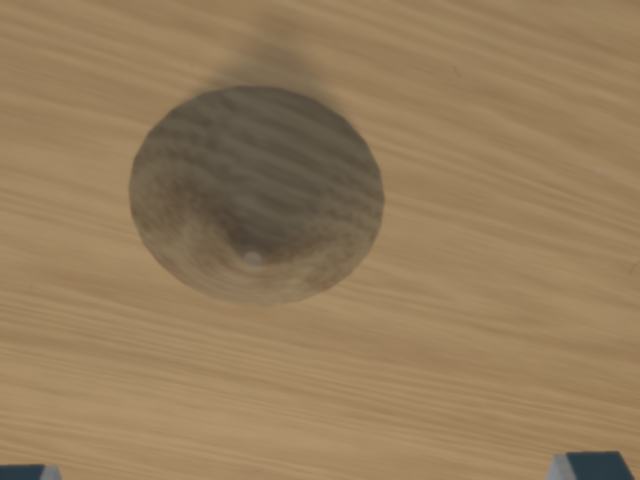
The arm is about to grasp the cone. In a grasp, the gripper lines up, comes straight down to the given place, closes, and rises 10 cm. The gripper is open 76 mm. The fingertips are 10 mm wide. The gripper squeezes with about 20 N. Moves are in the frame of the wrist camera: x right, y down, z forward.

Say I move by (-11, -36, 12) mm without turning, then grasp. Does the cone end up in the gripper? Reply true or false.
false

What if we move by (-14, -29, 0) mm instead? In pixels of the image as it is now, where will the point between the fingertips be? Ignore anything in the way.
(217, 293)

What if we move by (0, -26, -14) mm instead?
(306, 321)
